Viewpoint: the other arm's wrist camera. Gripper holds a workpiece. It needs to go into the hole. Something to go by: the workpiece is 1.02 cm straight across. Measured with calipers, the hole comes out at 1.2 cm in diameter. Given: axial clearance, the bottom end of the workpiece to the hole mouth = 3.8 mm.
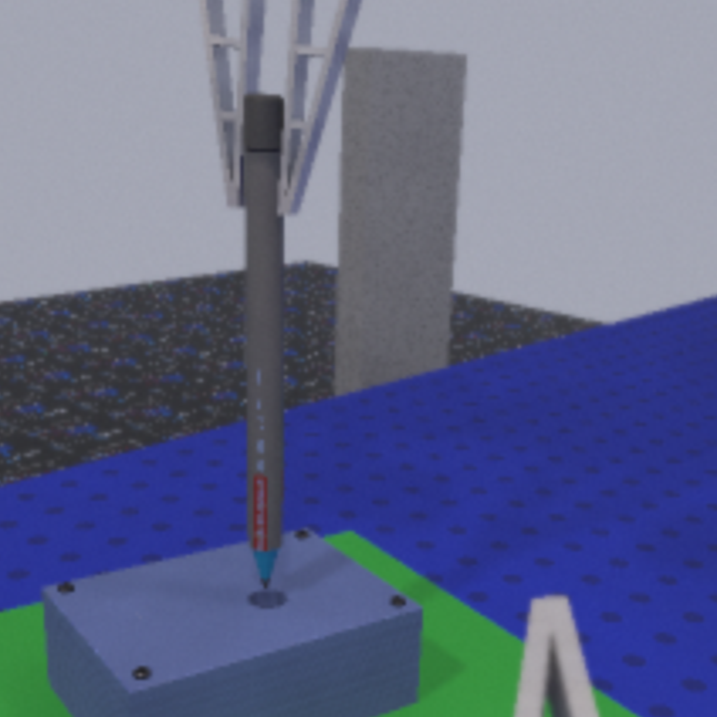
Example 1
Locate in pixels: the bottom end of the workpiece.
(265, 587)

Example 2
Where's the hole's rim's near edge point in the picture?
(268, 608)

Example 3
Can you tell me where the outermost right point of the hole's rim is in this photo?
(288, 598)

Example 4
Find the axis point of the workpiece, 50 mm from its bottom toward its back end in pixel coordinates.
(265, 427)

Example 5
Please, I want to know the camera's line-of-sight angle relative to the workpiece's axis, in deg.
63°

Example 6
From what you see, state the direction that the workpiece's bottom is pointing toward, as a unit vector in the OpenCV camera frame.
[-0.04, 0.94, 0.34]

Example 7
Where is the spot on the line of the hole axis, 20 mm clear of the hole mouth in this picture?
(268, 537)

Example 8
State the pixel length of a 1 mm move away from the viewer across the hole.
1.5

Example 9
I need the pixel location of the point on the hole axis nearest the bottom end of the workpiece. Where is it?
(268, 587)

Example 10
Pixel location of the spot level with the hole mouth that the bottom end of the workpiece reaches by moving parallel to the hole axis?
(265, 599)
